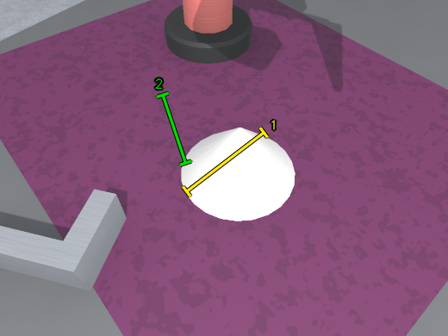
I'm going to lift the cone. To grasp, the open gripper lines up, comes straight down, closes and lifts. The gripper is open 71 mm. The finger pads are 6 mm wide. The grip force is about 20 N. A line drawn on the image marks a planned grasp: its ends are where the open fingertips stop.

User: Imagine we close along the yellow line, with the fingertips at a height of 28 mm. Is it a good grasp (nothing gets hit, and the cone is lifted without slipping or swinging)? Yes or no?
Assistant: No
